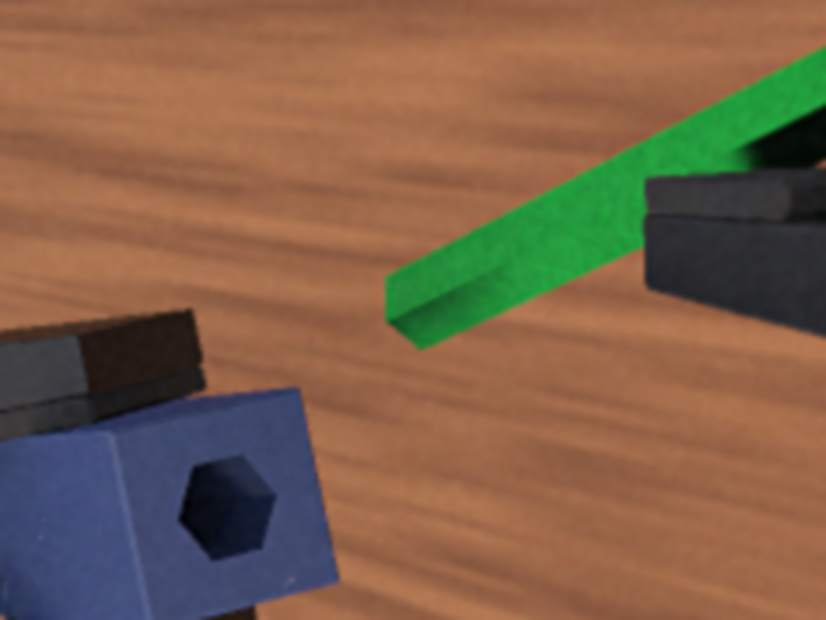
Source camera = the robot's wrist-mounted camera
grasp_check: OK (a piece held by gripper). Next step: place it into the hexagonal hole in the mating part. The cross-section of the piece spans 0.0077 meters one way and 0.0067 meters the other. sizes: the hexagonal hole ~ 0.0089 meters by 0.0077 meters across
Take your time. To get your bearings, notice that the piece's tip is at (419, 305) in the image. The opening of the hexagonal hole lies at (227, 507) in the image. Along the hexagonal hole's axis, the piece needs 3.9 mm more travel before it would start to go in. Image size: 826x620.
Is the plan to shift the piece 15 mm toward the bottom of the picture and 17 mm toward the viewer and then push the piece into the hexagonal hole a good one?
No. Tilt the piece's rear end 12° toward the bottom of the picture and 7° toward the viewer, pivoting on its tip. Roll it 11° clockwise, as seen from its rear end. Then make that move, and slide it straight in.
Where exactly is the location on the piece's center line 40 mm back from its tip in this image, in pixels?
(756, 138)
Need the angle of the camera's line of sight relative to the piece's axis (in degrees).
39°
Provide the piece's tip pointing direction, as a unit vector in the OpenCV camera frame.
[-0.45, 0.30, 0.84]
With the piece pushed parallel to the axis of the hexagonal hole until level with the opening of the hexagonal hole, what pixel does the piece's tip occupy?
(396, 309)
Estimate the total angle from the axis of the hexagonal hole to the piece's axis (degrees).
14°
